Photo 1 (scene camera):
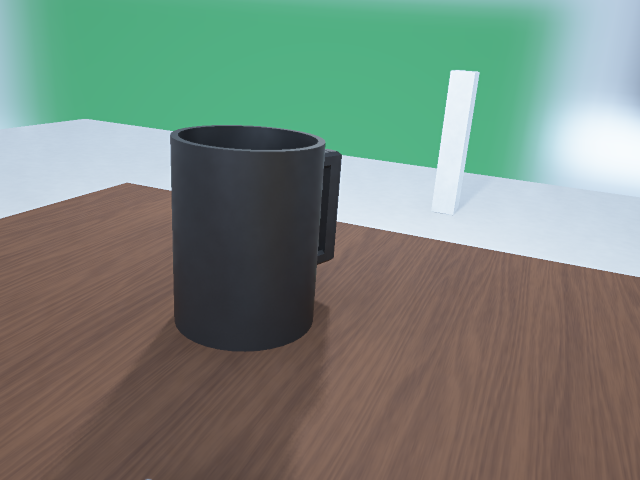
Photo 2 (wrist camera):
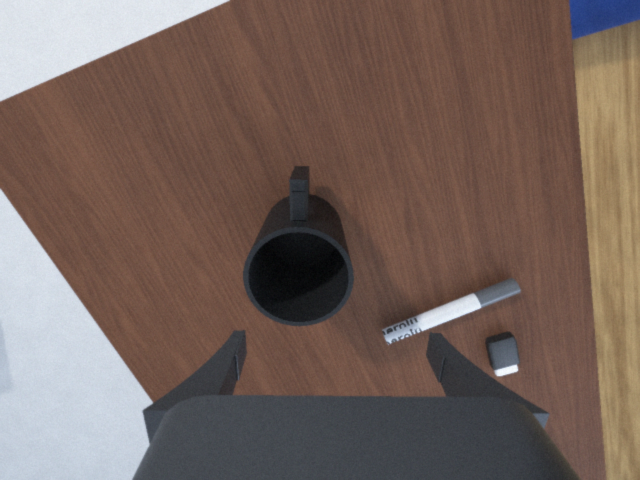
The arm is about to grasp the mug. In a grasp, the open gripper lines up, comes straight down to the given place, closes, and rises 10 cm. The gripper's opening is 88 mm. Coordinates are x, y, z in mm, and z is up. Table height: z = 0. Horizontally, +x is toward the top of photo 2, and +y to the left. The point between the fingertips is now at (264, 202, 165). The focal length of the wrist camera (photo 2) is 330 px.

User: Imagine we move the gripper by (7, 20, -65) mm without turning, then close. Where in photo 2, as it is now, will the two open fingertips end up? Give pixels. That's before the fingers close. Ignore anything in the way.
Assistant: (234, 269) and (367, 271)

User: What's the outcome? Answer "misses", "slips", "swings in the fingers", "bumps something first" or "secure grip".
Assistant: misses

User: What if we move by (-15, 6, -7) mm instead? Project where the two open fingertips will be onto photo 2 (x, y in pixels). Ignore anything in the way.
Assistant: (240, 356) and (409, 358)

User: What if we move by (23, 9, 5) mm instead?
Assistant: (219, 306) and (417, 309)

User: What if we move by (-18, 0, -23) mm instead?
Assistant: (257, 341) and (411, 343)

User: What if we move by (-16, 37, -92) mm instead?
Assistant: (223, 282) and (338, 284)

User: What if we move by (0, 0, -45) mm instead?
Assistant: (261, 294) and (404, 296)

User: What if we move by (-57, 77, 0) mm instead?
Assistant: (111, 429) and (274, 430)

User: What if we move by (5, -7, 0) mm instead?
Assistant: (260, 332) and (443, 335)

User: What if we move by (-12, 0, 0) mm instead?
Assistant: (248, 361) and (424, 363)
